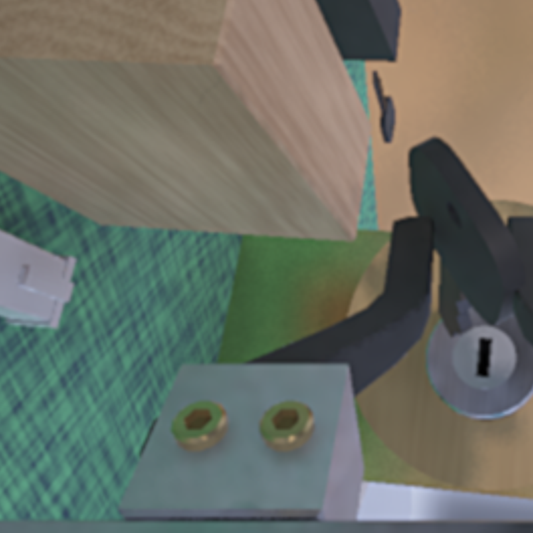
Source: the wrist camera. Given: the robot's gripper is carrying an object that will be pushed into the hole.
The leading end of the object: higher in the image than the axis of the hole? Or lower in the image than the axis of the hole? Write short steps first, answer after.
Tip at (453, 330), hole at (484, 357)
Gap along the axis ≈ 17.5 mm
Pushed straight in, it lands at (460, 344)
Its miss has a component of 13.3 px up in the image
Scale that way ≈ 4.31 px/mm
Offset = 13.3 / 4.31 = 3.1 mm
So: Higher

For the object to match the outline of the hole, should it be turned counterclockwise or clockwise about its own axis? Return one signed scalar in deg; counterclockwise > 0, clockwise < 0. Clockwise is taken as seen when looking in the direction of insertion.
-37

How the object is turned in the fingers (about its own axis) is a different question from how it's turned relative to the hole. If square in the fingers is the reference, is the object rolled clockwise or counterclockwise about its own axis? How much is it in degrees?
Counterclockwise, 31 degrees

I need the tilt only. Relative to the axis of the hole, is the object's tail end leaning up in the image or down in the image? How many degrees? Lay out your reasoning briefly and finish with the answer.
Tip at (453, 330)
50 mm back along its center line: (464, 217)
If it were straight, that would be at (419, 260)
The difference has a component of 43.3 px up in the image
At about 6.93 px/mm, that's 43.3 / 6.93 = 6.2 mm
Its tail end leans asin(6.2 / 50) = 7° that way, so its tip points down in the image
So: Up, 7 degrees

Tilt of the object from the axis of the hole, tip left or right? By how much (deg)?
Left, 7 degrees
